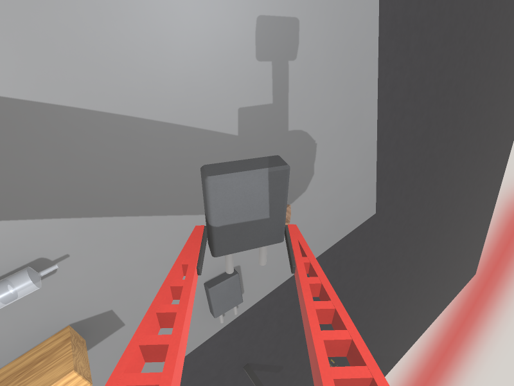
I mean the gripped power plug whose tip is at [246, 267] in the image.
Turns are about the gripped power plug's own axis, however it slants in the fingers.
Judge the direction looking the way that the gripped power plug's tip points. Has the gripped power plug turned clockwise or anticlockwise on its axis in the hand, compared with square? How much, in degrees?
anticlockwise, 17 degrees
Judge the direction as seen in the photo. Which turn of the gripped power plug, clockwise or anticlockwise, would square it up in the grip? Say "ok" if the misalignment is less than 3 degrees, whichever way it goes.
clockwise
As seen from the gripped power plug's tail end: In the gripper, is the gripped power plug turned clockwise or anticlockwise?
anticlockwise
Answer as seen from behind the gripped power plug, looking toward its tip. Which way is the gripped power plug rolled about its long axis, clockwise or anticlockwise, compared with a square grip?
anticlockwise
